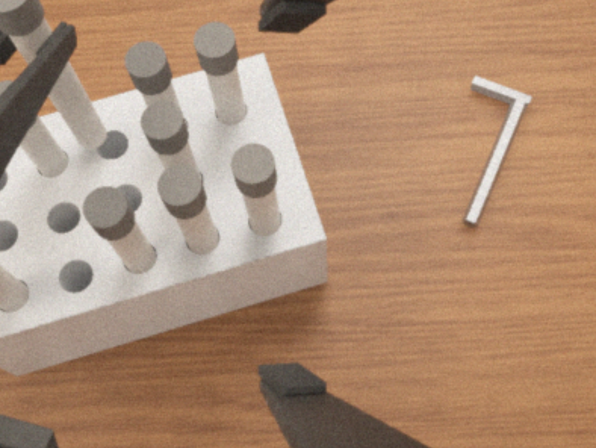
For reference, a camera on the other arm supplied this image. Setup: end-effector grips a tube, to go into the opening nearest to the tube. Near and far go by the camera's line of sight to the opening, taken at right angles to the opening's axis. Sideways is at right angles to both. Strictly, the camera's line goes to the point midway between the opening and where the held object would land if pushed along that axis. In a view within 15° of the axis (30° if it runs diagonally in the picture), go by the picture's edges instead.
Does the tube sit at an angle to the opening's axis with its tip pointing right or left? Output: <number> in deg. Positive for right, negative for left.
0
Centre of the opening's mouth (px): (112, 144)
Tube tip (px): (92, 136)
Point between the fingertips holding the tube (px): (46, 27)
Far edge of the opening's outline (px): (105, 132)
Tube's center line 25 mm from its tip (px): (72, 102)
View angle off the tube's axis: 31°
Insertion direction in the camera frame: [0.05, 0.38, 0.92]
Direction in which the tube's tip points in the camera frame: [0.05, 0.38, 0.92]
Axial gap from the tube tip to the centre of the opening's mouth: 8.1 mm
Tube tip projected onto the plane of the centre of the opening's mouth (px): (98, 145)
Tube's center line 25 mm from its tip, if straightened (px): (72, 102)
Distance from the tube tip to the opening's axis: 5.4 mm
